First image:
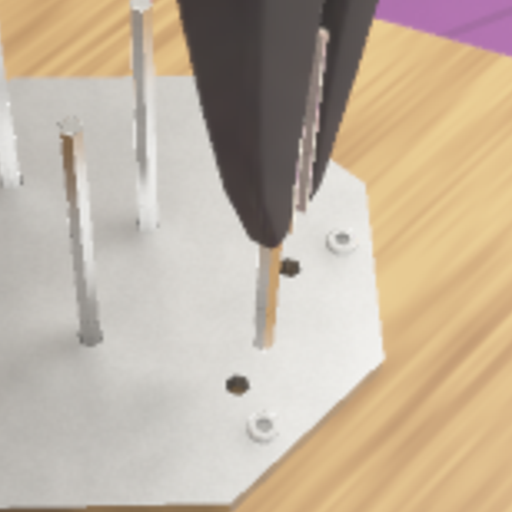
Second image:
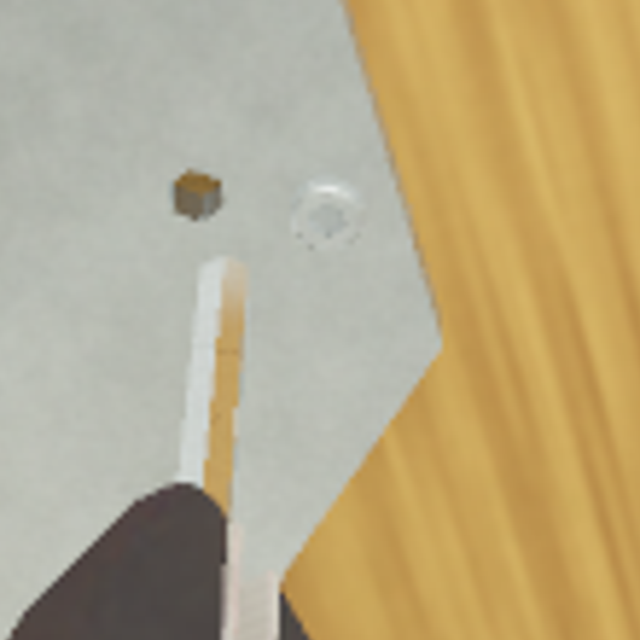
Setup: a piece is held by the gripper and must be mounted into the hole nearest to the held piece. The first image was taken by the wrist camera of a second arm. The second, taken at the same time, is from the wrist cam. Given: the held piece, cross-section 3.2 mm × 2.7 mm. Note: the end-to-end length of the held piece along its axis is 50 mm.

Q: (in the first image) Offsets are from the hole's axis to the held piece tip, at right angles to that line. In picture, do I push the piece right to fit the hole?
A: No
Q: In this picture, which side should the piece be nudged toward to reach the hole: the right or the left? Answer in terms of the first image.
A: It should be nudged toward the left.
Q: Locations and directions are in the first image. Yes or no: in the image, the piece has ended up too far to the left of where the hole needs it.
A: No
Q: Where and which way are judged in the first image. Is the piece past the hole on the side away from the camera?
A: No
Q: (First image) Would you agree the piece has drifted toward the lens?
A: Yes
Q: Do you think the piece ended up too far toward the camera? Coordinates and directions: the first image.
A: Yes
